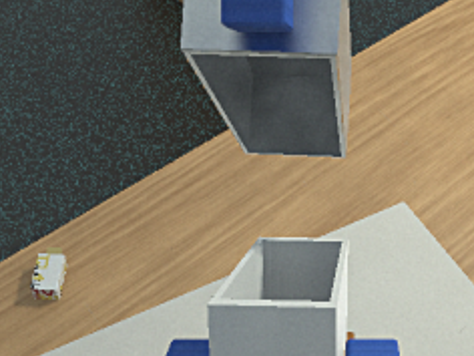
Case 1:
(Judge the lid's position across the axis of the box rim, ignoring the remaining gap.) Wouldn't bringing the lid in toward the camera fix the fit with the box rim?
Yes
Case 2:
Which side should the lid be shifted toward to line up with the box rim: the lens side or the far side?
the lens side
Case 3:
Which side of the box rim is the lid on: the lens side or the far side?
the far side
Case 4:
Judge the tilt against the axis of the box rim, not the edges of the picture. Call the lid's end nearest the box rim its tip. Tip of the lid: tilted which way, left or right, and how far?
4° to the left
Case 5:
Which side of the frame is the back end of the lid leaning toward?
Right
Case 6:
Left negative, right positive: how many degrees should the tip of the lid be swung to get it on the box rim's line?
4°
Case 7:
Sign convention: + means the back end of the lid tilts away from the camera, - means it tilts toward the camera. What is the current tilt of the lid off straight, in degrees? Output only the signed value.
+21
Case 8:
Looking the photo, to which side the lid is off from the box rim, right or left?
Left
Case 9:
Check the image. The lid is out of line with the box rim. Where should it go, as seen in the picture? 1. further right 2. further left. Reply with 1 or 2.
1
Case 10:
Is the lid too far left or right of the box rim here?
left
